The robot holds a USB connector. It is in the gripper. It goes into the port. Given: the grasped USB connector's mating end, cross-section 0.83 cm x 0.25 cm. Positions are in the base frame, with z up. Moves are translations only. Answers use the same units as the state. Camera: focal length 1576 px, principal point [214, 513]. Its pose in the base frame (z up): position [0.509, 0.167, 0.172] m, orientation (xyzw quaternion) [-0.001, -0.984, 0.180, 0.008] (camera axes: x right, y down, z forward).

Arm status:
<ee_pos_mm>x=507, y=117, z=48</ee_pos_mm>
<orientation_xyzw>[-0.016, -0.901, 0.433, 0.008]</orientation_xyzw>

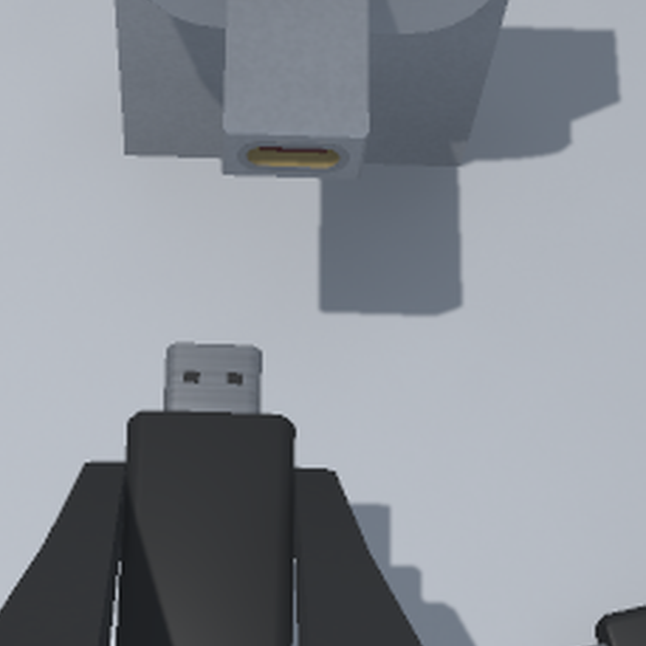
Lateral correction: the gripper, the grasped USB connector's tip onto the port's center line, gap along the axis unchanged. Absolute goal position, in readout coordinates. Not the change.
x=500, y=117, z=41

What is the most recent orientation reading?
[-0.016, -0.901, 0.433, 0.008]

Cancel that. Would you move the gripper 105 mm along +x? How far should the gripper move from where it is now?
x=105, y=0, z=0
